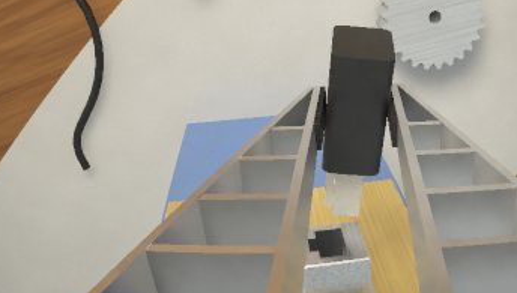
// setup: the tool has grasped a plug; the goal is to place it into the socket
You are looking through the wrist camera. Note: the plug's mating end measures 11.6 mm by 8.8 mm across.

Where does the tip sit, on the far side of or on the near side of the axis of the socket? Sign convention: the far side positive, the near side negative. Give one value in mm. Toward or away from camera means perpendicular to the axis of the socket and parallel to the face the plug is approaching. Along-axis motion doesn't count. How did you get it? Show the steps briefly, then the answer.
Tip at (345, 201), socket at (330, 242)
Gap along the axis ≈ 8.8 mm
Pushed straight in, it lands at (347, 229)
Its miss has a component of 12.0 px to the far side
Scale that way ≈ 2.16 px/mm
Offset = 12.0 / 2.16 = 5.6 mm
=> 5.6
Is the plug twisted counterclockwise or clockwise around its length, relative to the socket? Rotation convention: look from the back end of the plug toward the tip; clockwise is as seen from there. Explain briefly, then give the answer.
Across its tip, its midline runs from (328, 200) to (362, 202)
Matched to the socket, that would run from (328, 202) to (362, 201)
So it's rolled about 10° clockwise
=> clockwise
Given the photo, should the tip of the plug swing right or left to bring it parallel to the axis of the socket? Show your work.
Tip at (345, 201)
30 mm back along its center line: (356, 101)
If it were straight, that would be at (339, 91)
The difference has a component of 15.6 px right
At about 4.32 px/mm, that's 15.6 / 4.32 = 3.6 mm
Its back end leans asin(3.6 / 30) = 7° that way, so its tip points left
=> right
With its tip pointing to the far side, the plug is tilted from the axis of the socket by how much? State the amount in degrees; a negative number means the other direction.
10
